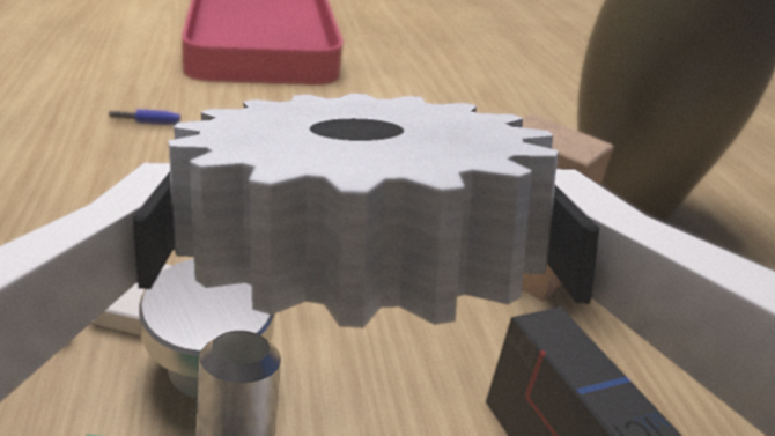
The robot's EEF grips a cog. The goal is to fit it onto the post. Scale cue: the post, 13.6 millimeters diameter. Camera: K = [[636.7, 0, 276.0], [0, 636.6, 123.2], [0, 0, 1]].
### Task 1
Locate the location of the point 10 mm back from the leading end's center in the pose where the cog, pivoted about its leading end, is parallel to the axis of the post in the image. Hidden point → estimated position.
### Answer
[360, 170]
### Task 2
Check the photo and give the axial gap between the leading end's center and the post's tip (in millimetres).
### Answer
22
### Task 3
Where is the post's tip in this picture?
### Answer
[241, 346]
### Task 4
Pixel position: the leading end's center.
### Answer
[354, 230]
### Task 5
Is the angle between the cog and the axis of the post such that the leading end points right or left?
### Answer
Right
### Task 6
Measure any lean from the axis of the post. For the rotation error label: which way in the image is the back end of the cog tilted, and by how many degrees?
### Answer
Left, 4.4°
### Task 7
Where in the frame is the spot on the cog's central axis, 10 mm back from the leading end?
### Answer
[355, 169]
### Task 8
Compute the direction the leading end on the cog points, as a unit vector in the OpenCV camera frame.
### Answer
[0.01, 0.97, 0.23]
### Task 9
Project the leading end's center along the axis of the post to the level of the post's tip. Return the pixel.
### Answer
[341, 353]
